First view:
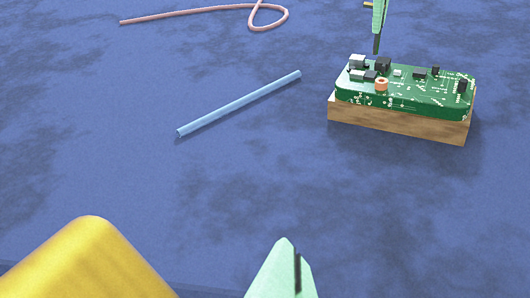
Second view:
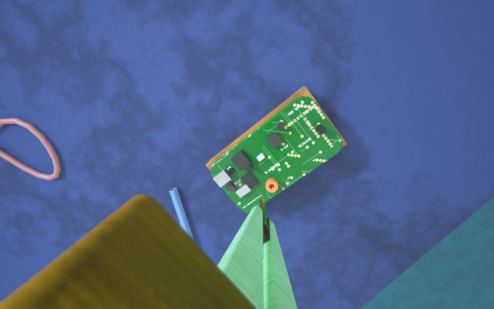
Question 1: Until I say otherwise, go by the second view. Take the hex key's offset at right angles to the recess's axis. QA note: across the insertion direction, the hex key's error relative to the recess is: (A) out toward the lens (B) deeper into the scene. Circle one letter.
B

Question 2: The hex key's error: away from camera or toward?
Away from the camera.

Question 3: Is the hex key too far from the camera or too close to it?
Too far from the camera, by 2.8 mm.

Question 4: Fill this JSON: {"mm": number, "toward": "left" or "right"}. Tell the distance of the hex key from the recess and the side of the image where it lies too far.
{"mm": 6.2, "toward": "left"}

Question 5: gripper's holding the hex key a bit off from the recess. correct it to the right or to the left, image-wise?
to the right

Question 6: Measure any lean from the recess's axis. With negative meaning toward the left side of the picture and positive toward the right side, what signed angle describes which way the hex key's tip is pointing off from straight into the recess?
-4°

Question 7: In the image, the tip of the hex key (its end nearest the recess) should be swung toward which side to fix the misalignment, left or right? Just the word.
right
